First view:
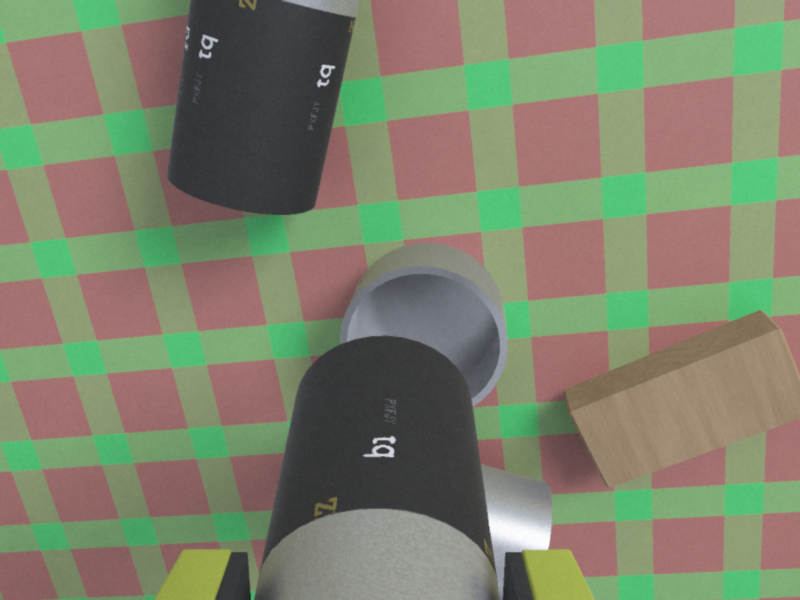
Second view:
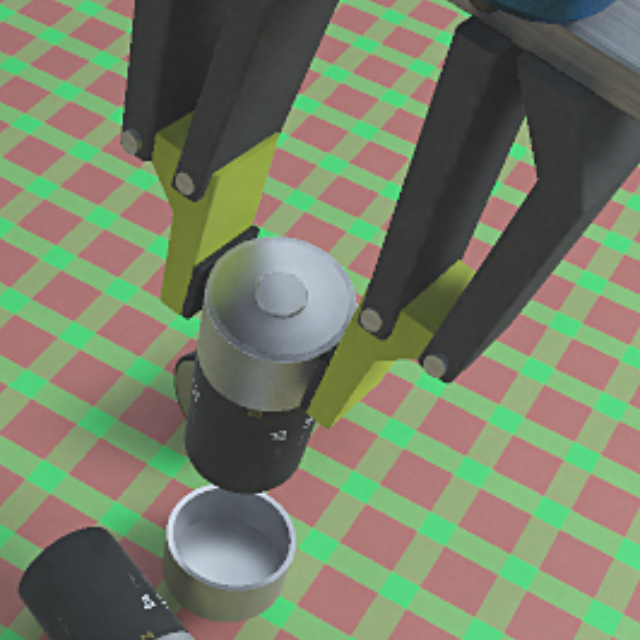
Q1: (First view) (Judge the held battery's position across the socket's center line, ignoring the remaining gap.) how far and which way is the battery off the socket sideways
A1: 5.5 mm left
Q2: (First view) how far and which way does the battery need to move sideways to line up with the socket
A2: 5.5 mm right
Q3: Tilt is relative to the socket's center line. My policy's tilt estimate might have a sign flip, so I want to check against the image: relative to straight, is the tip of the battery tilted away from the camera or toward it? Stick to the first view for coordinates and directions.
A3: The tip is tilted toward the camera.
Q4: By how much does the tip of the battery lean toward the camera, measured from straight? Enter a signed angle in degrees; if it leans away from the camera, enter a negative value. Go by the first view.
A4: 7.3°
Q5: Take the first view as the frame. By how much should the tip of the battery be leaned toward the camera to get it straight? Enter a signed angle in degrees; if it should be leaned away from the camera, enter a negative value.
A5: -7.3°
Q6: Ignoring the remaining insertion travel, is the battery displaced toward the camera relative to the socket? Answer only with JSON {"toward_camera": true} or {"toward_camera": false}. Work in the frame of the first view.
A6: {"toward_camera": true}
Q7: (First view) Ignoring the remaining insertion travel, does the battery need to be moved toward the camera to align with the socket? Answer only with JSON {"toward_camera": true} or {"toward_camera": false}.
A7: {"toward_camera": false}
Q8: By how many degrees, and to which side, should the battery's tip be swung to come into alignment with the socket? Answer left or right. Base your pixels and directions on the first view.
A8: 6.6 degrees, right
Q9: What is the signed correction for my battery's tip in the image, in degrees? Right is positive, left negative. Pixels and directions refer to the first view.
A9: 6.6°
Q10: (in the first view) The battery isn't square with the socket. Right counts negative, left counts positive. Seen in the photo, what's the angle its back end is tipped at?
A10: -6.6°
